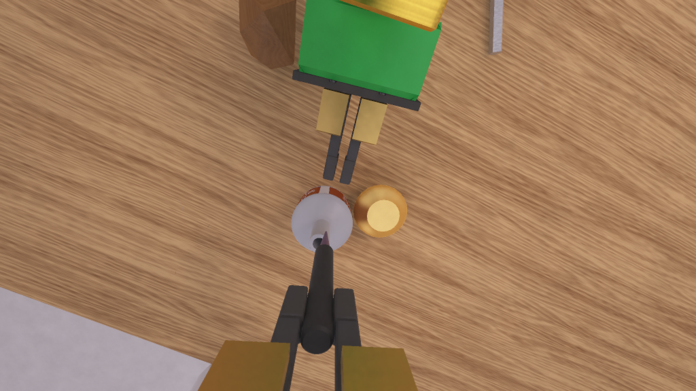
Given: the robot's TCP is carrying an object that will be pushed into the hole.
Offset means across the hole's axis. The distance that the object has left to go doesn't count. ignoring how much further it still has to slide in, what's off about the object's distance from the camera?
it's too close
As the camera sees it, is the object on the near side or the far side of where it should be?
the near side
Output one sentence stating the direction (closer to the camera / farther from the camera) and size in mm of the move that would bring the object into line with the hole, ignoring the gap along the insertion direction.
Move it 10.1 mm farther from the camera.
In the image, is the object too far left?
No
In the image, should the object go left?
Yes
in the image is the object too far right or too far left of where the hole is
too far right
